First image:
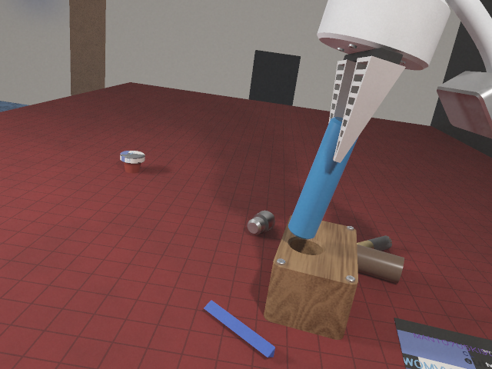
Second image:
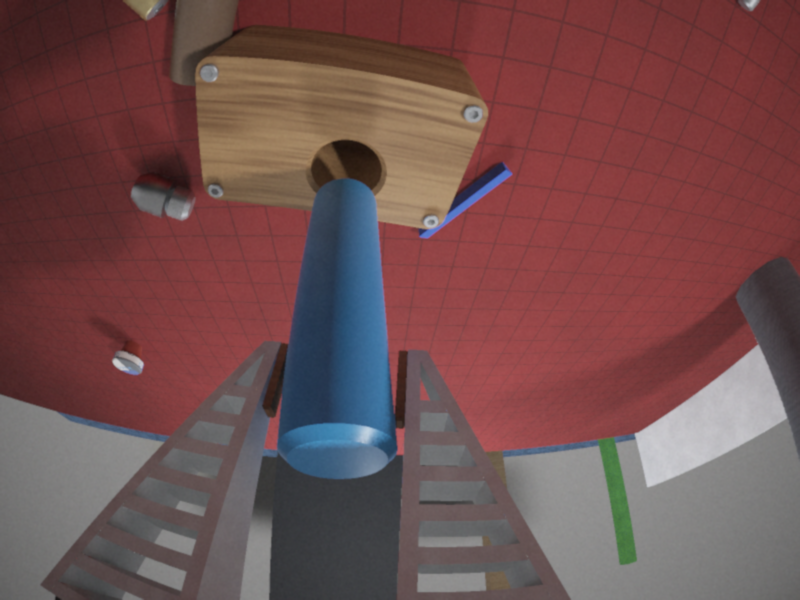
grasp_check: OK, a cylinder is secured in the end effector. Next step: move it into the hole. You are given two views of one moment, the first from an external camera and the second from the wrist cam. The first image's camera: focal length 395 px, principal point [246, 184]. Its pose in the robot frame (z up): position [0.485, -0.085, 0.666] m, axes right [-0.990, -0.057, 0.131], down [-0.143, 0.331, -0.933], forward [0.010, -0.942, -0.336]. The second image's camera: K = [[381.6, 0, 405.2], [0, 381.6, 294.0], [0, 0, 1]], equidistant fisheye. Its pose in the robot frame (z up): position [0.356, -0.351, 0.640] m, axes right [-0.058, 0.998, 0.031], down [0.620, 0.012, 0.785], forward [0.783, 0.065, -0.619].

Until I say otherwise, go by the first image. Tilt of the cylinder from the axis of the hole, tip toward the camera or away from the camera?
away

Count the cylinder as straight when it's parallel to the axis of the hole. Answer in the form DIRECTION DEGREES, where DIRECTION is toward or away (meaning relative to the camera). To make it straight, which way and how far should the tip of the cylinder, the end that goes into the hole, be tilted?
toward 2

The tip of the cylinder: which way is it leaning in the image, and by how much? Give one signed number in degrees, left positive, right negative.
10°

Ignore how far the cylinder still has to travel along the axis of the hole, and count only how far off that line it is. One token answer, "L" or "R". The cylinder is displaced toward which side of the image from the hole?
L

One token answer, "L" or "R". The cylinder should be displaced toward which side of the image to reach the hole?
R
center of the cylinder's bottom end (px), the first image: [300, 232]
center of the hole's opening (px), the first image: [306, 245]
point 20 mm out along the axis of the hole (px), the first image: [311, 222]
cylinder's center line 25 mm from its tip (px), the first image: [312, 205]
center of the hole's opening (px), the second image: [345, 173]
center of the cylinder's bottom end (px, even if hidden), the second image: [344, 204]
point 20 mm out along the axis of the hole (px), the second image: [340, 207]
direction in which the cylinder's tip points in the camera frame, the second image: [-0.10, -0.67, 0.74]
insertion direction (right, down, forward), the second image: [-0.03, -0.78, 0.62]
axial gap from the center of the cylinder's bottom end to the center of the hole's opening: 10.3 mm
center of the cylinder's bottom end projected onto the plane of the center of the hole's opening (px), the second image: [347, 187]
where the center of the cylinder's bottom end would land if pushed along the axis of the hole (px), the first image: [298, 244]

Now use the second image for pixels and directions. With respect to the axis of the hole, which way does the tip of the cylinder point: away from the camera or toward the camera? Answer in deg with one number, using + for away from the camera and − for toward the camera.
10
